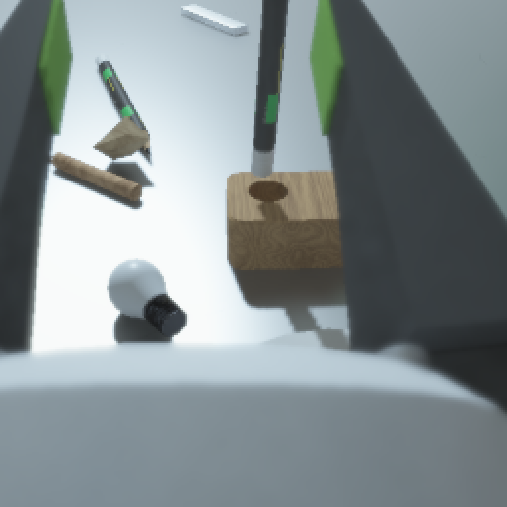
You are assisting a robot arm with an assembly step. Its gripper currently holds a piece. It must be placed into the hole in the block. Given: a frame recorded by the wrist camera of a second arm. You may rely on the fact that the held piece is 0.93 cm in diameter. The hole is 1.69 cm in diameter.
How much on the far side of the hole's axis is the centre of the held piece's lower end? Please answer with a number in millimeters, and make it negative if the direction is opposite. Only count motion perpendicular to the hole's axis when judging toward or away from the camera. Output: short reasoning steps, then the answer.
Bottom at (261,172), hole at (268,190)
Gap along the axis ≈ 9.6 mm
Pushed straight in, it lands at (260,191)
Its miss has a component of 1.3 px towards the camera
Scale that way ≈ 1.24 px/mm
Offset = 1.3 / 1.24 = 1.0 mm
So: -1.0

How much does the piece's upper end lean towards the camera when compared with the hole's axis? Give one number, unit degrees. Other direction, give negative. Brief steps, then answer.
If it were straight, the piece would be seen about 60° from end-on
It's seen about 52° from end-on
Its upper end leans 60 - 52 = 8° towards the camera, so its bottom points away from the camera
So: 8

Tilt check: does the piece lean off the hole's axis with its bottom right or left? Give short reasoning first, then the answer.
Bottom at (261,172)
50 mm back along its center line: (270,67)
If it were straight, that would be at (264,59)
The difference has a component of 5.8 px right
At about 2.63 px/mm, that's 5.8 / 2.63 = 2.2 mm
Its upper end leans asin(2.2 / 50) = 3° that way, so its bottom points left
So: Left

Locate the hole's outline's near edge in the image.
(267,201)

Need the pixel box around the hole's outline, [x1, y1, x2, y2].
[248, 180, 288, 201]

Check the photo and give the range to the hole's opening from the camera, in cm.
30.4 cm
